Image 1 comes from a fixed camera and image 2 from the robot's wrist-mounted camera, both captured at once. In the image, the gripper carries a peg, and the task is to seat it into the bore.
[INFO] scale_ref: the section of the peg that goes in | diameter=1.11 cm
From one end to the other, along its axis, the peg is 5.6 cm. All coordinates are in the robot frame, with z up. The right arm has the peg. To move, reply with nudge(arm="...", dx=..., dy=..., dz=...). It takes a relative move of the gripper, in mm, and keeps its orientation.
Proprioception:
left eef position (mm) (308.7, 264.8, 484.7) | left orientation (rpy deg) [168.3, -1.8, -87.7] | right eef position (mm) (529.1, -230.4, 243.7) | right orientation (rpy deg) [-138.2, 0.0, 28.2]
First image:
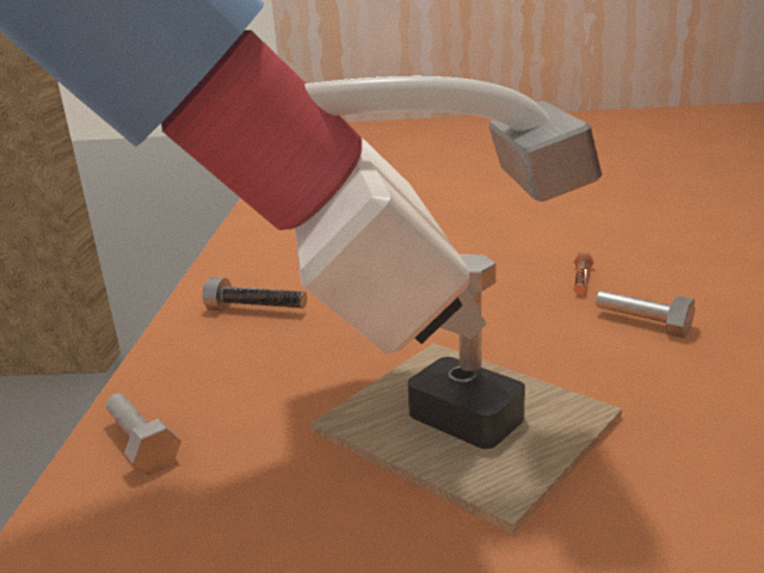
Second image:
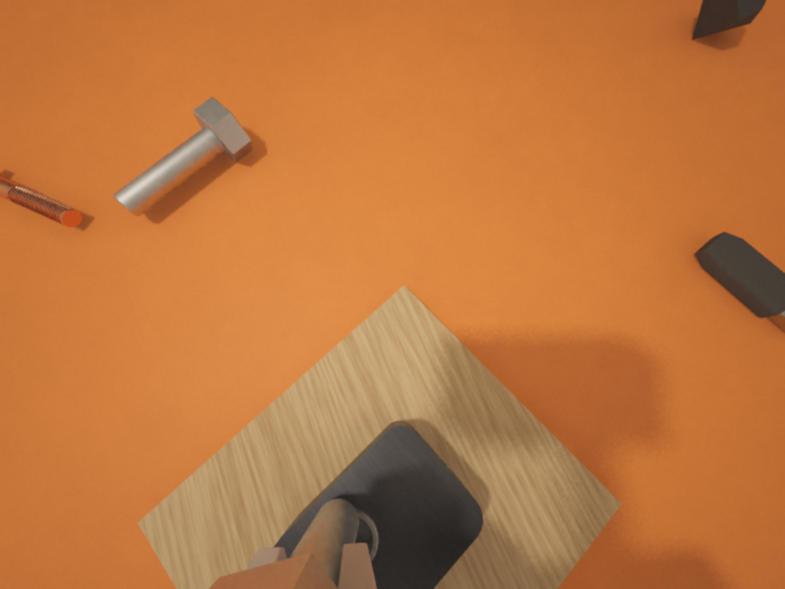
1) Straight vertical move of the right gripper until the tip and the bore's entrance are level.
nudge(arm="right", dx=0.0, dy=0.0, dz=-1.3)
